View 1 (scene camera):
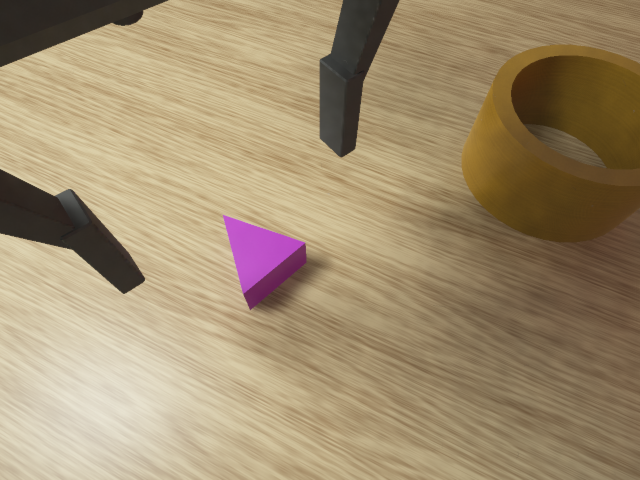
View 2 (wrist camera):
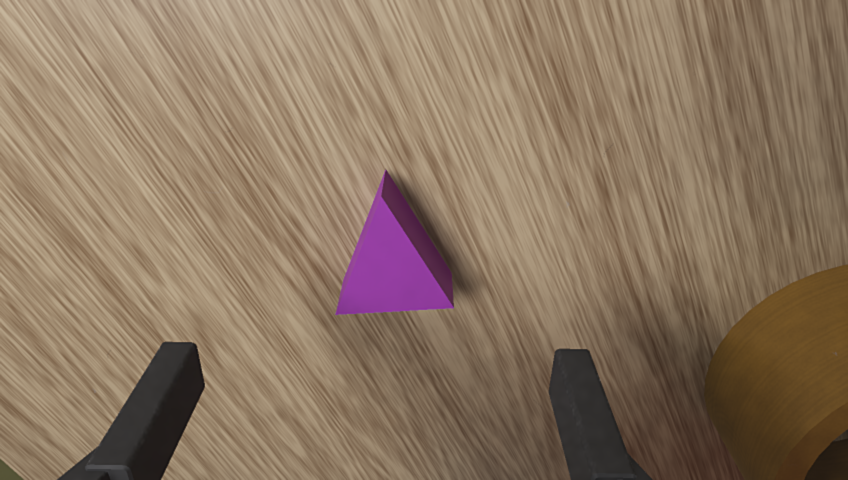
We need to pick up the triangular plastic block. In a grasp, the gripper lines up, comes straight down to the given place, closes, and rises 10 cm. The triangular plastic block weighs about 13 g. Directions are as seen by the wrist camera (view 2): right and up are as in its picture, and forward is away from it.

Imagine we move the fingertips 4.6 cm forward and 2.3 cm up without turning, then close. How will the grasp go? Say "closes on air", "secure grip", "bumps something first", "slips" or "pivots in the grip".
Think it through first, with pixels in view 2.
Open fingertips: (258, 262) and (521, 267)
Their height above the table: 0.9 cm
Way in: clear.
The fingers overlap it by 1.2 cm from their tips.
Width at the pads: 3.3 cm
Once gripped, the pads press on it about 25° from head-on.
Weight: about 13 g
Center of mass: (392, 258), 0.4 cm horizontally from the middle of where it's gripped
The pads can hold that.
Answer: secure grip

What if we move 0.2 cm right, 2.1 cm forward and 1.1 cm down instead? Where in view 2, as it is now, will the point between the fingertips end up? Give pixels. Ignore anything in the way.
(390, 391)

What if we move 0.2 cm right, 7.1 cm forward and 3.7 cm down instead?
(397, 429)

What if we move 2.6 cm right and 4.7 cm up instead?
(486, 171)

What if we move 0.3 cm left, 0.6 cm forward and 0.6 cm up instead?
(364, 341)

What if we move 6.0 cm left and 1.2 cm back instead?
(96, 379)

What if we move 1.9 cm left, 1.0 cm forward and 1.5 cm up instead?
(303, 302)
